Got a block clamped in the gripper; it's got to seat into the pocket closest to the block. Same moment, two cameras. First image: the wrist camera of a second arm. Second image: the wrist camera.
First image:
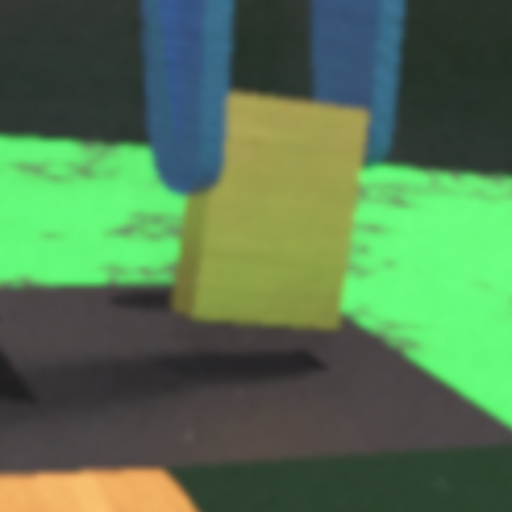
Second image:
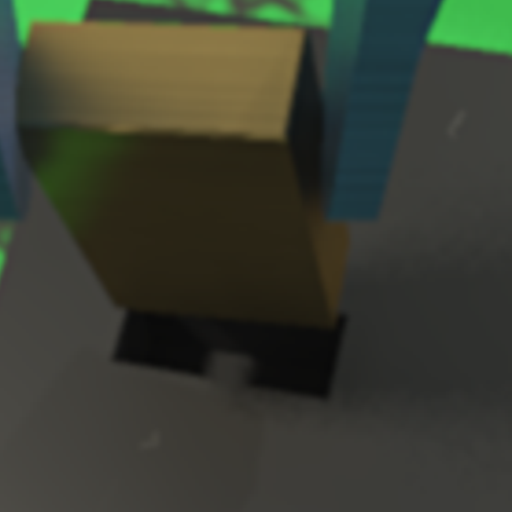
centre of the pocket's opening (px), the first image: (245, 362)
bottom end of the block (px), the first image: (254, 320)
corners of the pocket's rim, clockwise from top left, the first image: (159, 356), (306, 350), (331, 369), (179, 376)
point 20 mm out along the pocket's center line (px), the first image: (252, 234)
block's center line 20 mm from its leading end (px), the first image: (272, 187)
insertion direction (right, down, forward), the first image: [-0.06, 0.95, 0.32]
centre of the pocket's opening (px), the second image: (229, 337)
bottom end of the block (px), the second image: (231, 275)
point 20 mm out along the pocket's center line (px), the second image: (216, 233)
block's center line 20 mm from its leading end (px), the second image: (189, 169)
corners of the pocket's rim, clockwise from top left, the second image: (134, 277), (348, 314), (328, 400), (110, 361)
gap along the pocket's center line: 7.6 mm
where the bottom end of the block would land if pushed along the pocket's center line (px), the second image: (235, 312)
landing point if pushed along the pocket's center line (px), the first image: (252, 368)

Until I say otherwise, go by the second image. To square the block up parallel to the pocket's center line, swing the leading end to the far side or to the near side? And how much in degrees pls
3 deg to the near side

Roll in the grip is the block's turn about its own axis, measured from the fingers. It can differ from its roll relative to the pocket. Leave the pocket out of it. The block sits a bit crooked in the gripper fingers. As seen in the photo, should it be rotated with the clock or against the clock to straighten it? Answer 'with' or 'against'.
against

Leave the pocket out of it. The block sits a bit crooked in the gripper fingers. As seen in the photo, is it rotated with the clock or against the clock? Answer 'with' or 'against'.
with

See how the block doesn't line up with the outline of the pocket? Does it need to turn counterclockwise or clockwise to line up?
clockwise

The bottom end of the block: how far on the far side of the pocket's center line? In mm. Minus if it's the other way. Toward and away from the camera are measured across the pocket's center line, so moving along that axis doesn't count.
3.0

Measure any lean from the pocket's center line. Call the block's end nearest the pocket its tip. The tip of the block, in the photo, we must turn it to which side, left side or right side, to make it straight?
left

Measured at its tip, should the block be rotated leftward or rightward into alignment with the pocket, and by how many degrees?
Leftward, 8°

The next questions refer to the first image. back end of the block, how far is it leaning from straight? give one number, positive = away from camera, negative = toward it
+7°
